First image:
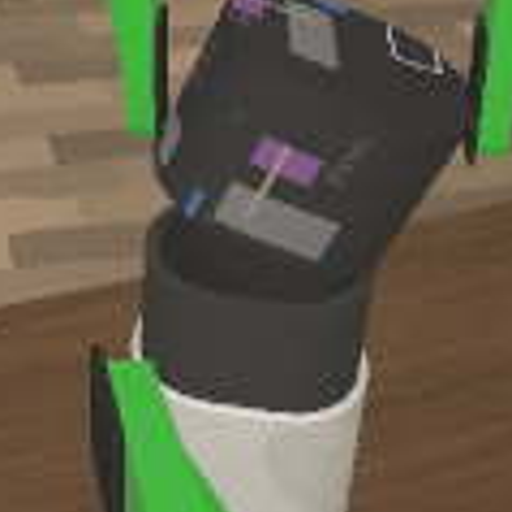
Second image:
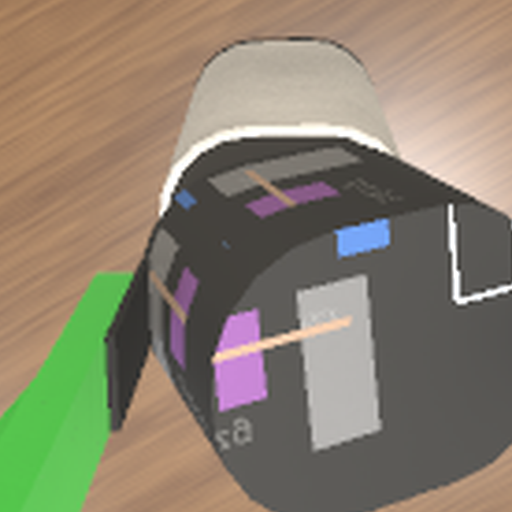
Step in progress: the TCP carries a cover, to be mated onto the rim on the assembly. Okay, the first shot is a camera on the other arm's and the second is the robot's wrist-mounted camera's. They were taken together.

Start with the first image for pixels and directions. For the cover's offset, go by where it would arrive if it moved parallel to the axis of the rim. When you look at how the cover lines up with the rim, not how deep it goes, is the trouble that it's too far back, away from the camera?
Yes

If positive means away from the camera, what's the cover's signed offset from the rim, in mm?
+4.9 mm

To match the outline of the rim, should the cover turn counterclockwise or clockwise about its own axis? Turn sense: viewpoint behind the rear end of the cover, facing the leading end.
clockwise

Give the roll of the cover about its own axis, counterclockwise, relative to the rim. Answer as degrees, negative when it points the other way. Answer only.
4

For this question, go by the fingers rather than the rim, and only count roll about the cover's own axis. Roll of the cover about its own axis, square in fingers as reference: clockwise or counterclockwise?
counterclockwise

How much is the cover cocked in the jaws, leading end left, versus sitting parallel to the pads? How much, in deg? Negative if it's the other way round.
24

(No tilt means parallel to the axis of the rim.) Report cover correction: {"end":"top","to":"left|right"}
{"end":"top","to":"left"}

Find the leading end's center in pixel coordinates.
(265, 197)

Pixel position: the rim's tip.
(258, 250)

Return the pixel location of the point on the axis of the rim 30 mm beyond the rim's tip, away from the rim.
(271, 112)

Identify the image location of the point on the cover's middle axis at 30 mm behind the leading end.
(342, 69)

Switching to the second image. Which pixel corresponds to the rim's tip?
(289, 278)

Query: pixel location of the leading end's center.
(293, 269)

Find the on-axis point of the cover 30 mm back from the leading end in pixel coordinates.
(384, 351)

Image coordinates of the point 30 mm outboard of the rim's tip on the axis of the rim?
(292, 371)

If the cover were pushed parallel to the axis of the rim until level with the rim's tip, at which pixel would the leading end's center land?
(292, 247)

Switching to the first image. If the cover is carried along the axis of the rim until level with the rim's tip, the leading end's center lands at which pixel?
(262, 234)

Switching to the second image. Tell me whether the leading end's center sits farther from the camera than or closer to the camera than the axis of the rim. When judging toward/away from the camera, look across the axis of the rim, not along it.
closer
